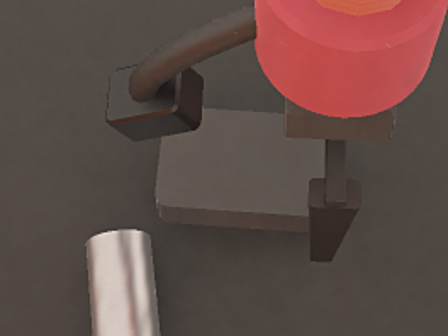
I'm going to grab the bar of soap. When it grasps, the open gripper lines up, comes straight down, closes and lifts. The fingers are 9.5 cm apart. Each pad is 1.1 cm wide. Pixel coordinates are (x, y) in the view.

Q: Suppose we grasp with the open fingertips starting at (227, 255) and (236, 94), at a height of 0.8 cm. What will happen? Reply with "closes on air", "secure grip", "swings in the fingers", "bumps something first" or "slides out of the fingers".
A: secure grip
